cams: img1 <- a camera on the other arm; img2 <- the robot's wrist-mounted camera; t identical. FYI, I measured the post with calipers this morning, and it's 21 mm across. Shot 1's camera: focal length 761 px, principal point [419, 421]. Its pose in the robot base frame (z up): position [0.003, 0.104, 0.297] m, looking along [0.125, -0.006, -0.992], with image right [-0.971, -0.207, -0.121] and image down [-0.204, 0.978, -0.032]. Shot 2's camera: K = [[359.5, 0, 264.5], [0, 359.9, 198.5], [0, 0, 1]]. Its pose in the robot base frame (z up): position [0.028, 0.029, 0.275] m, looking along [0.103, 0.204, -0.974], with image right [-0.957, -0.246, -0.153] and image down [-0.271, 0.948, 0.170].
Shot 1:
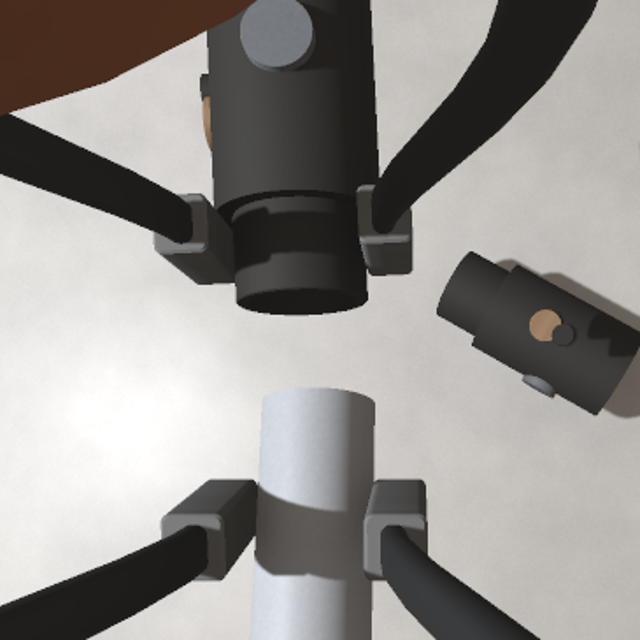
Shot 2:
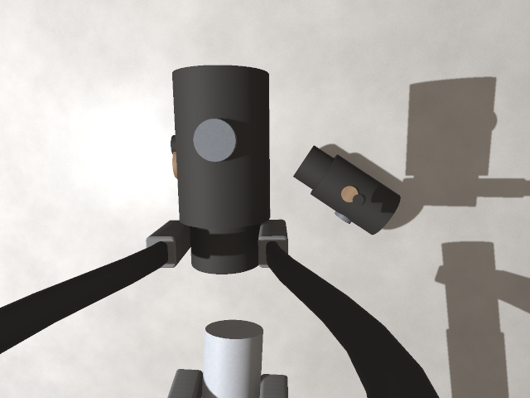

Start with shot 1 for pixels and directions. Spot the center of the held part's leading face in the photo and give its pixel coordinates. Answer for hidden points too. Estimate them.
[303, 303]
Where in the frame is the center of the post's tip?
[319, 403]
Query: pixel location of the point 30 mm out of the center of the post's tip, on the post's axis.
[324, 256]
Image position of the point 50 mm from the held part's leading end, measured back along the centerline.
[292, 63]
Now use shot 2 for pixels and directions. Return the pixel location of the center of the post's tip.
[234, 328]
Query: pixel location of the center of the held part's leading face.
[226, 261]
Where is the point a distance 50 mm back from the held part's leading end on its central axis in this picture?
[222, 129]
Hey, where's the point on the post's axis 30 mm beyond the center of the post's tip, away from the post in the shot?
[238, 245]
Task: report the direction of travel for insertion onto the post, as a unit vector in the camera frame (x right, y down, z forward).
[-0.05, 1.00, -0.03]
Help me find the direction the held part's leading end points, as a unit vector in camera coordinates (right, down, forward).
[0.01, 0.99, 0.16]
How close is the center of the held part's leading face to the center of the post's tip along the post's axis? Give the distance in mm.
23.0 mm
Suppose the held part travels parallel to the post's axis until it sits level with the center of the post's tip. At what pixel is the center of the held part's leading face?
[223, 322]
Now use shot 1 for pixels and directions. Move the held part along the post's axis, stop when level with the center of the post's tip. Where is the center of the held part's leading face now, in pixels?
[298, 412]
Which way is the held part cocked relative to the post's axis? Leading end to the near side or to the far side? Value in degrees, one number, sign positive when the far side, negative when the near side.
11
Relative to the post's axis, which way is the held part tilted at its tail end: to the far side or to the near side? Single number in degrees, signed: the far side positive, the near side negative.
-11
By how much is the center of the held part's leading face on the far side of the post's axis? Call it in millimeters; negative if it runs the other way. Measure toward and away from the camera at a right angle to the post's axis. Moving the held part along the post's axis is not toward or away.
7.5
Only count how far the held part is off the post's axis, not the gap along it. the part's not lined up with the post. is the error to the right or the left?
to the left
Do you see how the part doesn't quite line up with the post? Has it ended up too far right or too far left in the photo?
It's ended up too far left.
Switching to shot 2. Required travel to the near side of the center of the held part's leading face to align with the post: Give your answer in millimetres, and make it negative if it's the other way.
7.3
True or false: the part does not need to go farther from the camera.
True
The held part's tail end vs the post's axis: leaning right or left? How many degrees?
Left, 4 degrees
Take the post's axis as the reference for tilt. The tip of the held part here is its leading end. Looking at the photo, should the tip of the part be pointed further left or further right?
It should be pointed further left.
